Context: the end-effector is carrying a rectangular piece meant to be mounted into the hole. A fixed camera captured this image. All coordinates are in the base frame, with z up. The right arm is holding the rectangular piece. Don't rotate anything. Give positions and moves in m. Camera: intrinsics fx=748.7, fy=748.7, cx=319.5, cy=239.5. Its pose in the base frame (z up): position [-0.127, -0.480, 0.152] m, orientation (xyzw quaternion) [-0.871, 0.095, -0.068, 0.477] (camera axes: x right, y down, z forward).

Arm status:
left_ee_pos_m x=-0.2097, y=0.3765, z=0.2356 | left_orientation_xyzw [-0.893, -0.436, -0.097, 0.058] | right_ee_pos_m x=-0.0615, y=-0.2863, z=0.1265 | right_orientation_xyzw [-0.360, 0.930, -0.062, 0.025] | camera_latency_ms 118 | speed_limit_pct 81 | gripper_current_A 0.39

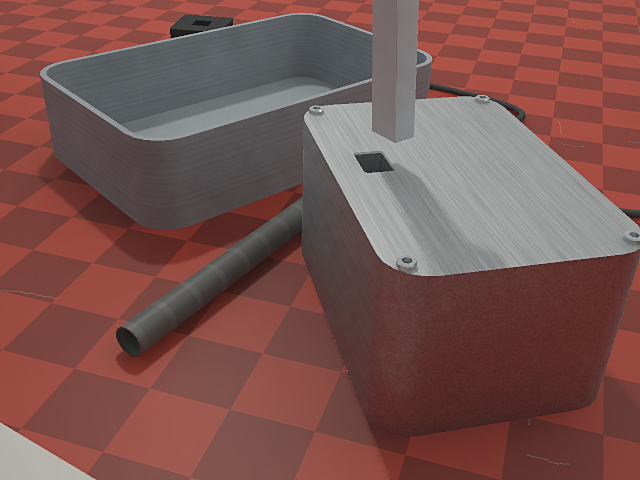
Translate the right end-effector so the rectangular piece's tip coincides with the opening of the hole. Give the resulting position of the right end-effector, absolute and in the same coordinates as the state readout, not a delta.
x=-0.0662, y=-0.2850, z=0.1174
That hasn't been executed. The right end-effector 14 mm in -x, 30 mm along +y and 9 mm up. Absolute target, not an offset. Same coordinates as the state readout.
x=-0.0755, y=-0.2563, z=0.1355
